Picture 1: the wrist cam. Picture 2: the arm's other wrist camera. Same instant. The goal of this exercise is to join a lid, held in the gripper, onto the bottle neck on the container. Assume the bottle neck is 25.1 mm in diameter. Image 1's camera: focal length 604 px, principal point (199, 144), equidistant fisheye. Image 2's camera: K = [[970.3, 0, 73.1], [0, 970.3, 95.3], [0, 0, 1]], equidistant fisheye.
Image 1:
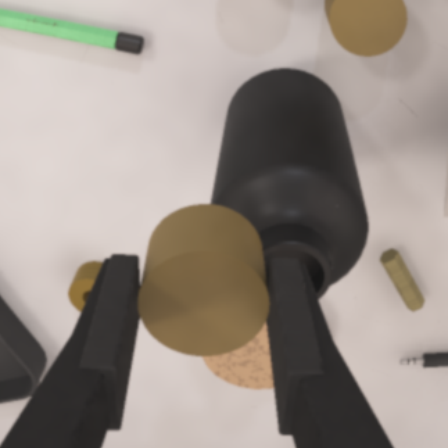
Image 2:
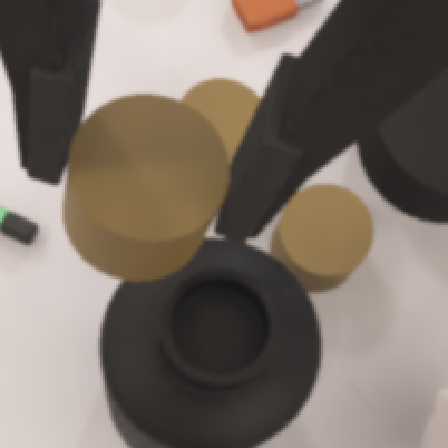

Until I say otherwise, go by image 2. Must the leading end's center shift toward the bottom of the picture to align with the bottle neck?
Yes

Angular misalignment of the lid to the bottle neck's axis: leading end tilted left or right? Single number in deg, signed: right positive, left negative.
-7

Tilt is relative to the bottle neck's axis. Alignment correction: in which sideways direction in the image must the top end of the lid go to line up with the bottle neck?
Left

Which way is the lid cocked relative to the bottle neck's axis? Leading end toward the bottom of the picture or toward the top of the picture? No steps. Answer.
Down

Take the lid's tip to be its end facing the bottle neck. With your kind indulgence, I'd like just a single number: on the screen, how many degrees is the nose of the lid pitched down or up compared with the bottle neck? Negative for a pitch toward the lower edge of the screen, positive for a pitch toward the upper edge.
-4°
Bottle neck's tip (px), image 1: (288, 278)
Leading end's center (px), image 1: (204, 254)
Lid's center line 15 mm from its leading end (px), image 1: (204, 287)
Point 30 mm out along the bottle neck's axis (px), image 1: (288, 354)
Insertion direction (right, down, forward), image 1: [0.11, -0.45, 0.89]
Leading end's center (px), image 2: (134, 212)
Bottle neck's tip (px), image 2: (220, 325)
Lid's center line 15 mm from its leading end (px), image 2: (144, 182)
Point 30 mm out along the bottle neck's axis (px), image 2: (235, 292)
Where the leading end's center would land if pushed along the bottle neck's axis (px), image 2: (134, 229)
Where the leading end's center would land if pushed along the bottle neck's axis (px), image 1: (209, 228)
